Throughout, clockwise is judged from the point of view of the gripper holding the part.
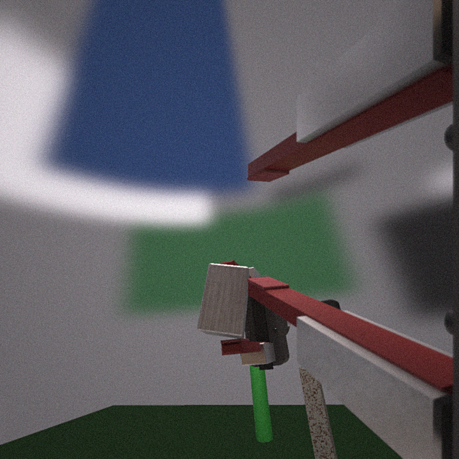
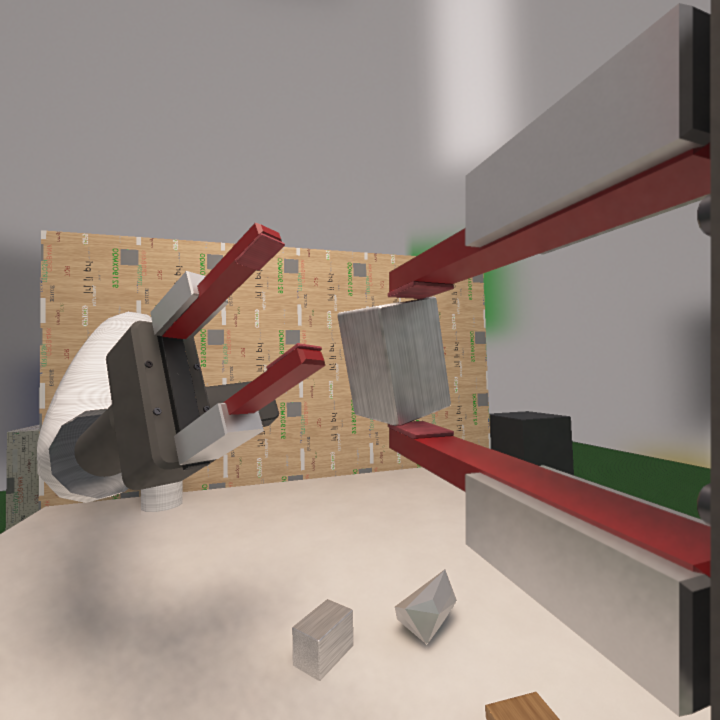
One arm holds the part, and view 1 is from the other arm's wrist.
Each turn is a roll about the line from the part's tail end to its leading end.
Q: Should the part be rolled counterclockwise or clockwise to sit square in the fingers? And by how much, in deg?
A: clockwise, 12.3°
